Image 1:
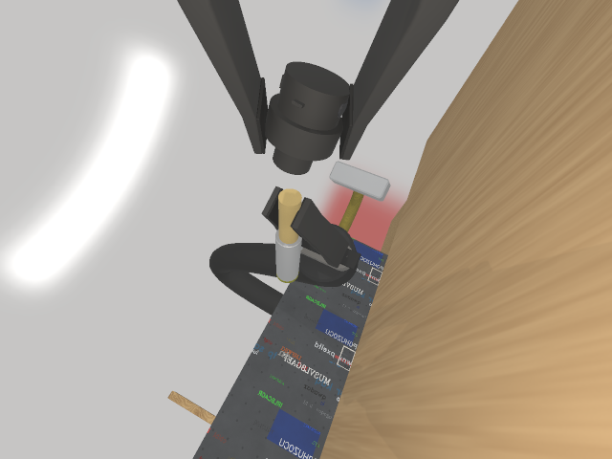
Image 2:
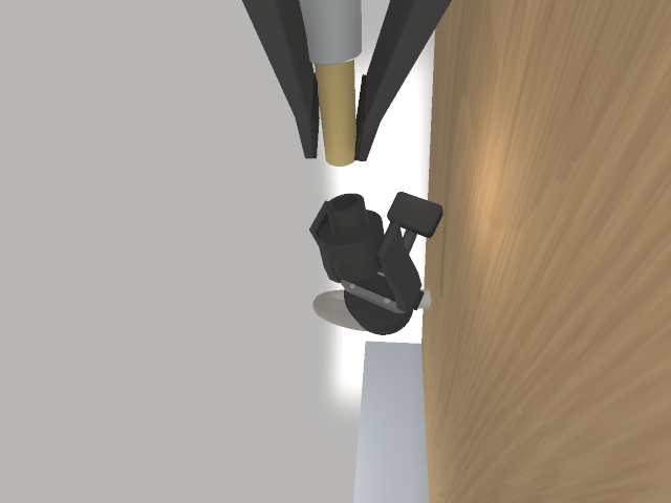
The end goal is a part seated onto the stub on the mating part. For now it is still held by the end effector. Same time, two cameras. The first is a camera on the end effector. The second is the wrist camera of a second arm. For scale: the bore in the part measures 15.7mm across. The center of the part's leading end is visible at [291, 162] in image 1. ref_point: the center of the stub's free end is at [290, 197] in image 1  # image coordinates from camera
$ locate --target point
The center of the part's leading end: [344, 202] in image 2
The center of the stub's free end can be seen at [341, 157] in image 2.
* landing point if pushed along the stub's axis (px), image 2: [341, 157]
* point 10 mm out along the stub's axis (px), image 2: [342, 174]
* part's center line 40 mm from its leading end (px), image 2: [357, 257]
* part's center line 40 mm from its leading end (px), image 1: [314, 91]
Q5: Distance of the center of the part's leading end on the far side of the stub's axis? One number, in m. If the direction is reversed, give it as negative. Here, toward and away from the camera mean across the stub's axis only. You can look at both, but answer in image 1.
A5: 0.0000
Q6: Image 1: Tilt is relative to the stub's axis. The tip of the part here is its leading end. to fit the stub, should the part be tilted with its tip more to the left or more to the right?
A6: right
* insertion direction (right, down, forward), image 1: [-0.04, 0.56, 0.83]
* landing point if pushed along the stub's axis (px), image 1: [290, 197]
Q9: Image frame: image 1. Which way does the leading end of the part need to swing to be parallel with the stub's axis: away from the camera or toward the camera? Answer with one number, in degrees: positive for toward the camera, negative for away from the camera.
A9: -7
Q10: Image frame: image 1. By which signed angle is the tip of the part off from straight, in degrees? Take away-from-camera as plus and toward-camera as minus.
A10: -7°
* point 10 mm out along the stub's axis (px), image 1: [290, 186]
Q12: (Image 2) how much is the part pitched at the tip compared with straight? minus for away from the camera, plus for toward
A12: -13°
